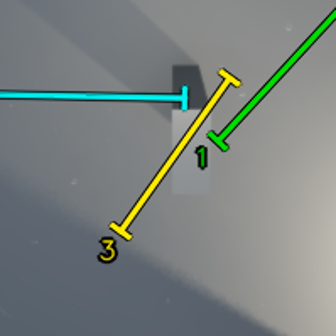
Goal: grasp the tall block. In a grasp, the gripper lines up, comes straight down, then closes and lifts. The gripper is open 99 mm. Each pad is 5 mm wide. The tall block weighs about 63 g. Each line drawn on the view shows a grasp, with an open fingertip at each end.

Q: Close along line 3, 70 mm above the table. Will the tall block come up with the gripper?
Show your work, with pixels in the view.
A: Open fingertips: (120, 231) and (229, 78)
Way in: clear.
The fingers overlap it by 46 mm from their tips.
They only catch its edge, so the first finger pushes it aside.
Answer: No.
